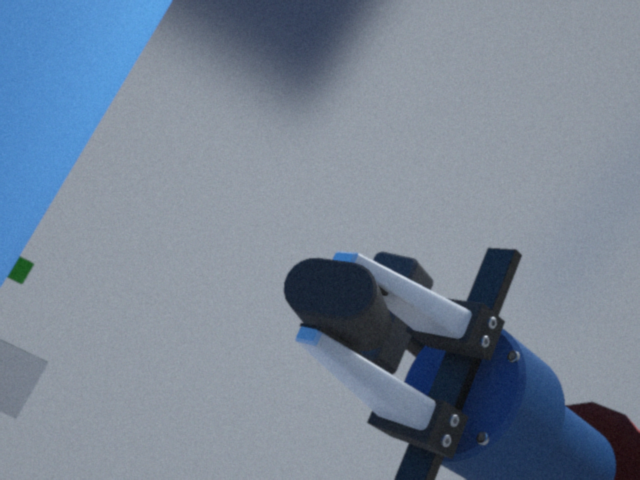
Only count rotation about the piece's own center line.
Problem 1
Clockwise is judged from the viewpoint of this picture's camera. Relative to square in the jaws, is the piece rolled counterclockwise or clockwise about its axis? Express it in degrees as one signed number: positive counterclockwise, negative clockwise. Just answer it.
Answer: 12
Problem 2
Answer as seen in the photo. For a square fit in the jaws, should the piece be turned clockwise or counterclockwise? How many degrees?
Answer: clockwise, 12 degrees
